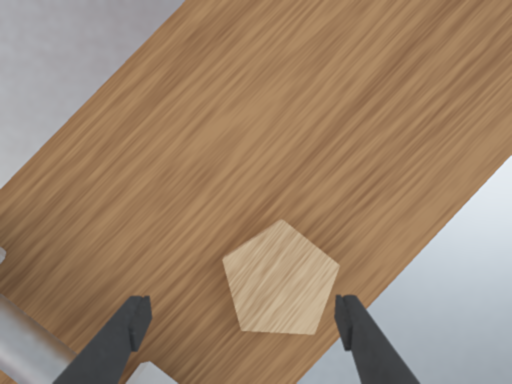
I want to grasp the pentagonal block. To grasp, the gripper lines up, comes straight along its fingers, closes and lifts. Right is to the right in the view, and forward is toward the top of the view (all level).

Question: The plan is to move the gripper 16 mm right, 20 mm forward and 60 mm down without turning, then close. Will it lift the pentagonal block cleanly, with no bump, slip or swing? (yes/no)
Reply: no

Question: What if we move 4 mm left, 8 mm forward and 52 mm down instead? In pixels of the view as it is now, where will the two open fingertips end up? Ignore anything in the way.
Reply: [174, 262] and [305, 262]

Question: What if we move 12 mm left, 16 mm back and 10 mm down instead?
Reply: [129, 339] and [299, 338]

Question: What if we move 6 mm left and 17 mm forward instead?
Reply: [136, 261] and [317, 260]

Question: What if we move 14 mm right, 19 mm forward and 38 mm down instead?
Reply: [204, 244] and [346, 244]
